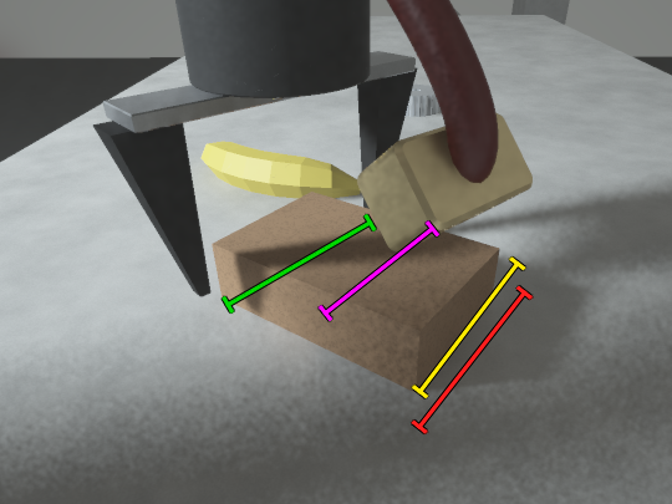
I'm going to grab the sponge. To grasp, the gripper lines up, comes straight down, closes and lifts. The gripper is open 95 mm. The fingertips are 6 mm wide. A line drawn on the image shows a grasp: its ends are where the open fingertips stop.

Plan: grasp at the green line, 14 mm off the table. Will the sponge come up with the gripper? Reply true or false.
true
